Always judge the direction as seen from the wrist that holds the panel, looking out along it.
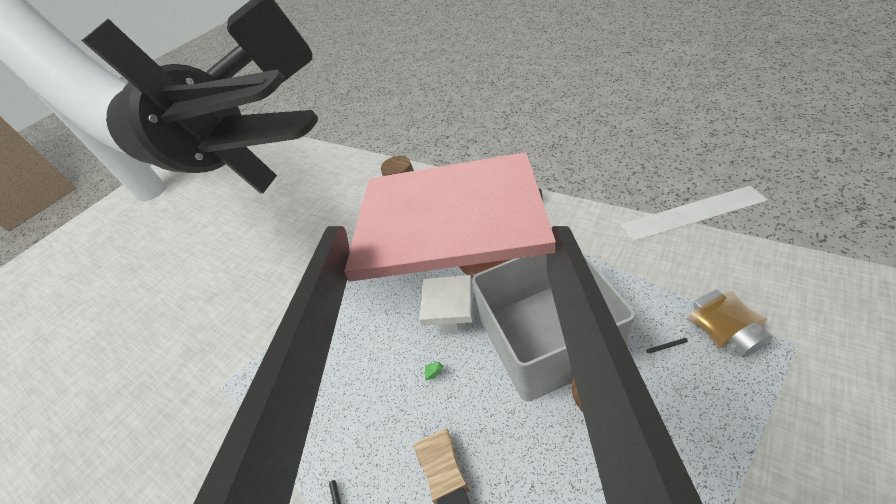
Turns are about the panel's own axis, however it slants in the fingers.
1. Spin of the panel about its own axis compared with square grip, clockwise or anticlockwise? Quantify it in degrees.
10° anticlockwise

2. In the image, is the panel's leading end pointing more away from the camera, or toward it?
away
